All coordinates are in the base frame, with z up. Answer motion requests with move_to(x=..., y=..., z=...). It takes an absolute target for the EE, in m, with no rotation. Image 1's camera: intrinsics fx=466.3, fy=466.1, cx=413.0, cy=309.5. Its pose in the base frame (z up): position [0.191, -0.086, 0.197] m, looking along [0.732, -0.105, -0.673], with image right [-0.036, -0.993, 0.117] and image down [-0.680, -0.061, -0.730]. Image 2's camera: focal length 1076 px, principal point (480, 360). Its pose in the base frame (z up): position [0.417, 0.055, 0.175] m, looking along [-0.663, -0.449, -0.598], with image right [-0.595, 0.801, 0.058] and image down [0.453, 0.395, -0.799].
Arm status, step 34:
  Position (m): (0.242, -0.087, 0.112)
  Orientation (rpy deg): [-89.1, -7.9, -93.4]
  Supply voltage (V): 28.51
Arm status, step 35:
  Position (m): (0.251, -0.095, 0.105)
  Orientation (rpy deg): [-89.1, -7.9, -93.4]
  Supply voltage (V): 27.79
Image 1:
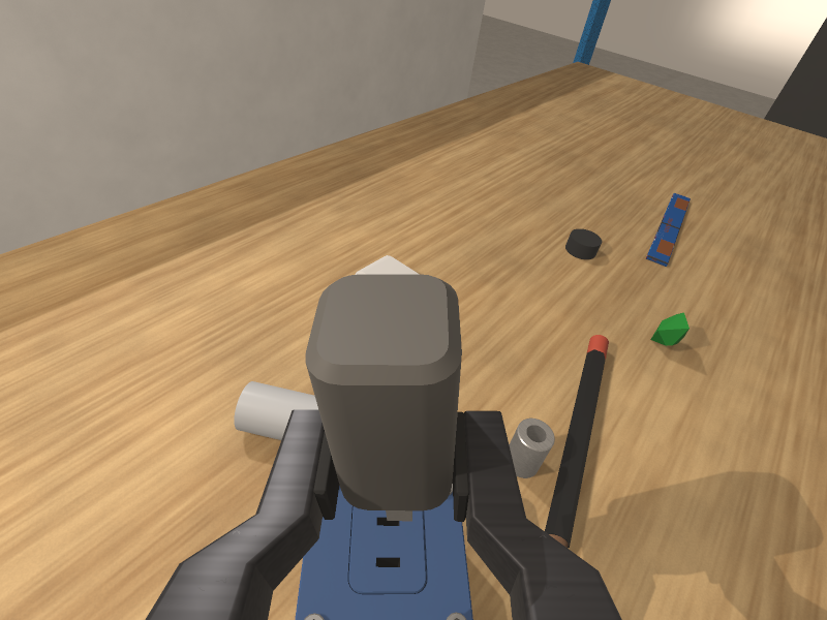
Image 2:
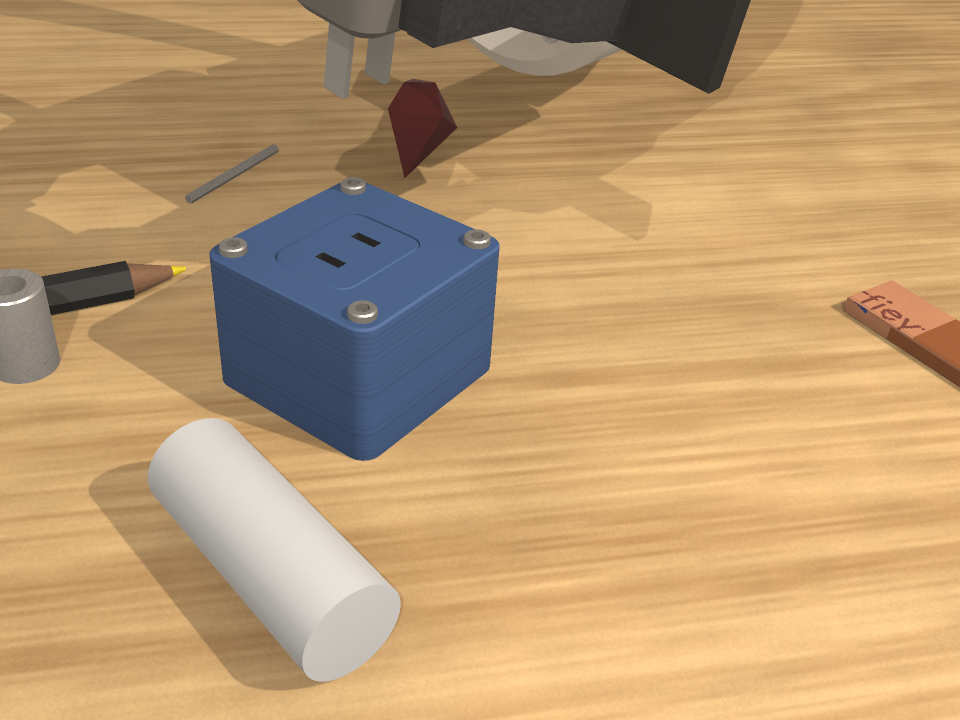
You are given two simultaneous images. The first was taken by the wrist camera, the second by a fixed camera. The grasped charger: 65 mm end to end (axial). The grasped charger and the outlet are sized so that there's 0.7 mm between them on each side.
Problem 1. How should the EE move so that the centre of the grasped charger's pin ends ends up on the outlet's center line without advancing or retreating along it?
move_to(x=0.255, y=-0.095, z=0.105)

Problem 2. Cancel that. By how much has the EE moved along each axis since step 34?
(0.009, -0.008, -0.007)
